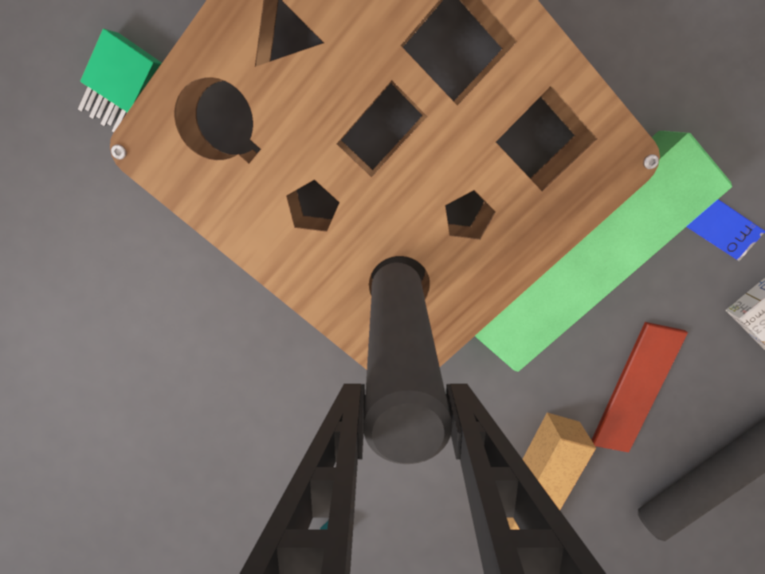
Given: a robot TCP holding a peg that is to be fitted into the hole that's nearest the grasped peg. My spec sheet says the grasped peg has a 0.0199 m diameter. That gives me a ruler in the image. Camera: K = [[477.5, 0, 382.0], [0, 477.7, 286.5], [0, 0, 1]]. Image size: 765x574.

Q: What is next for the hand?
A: It's lined up and straight, so guide it straight in.
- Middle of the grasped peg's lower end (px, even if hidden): (396,284)
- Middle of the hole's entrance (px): (399,285)
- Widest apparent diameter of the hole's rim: 61 px
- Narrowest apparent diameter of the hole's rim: 57 px
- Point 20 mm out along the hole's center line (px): (401,304)
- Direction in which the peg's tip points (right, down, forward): [0.00, -0.35, 0.94]
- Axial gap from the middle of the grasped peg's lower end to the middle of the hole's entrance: 2.6 mm
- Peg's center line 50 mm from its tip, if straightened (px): (401,341)
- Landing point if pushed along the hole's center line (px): (396,282)
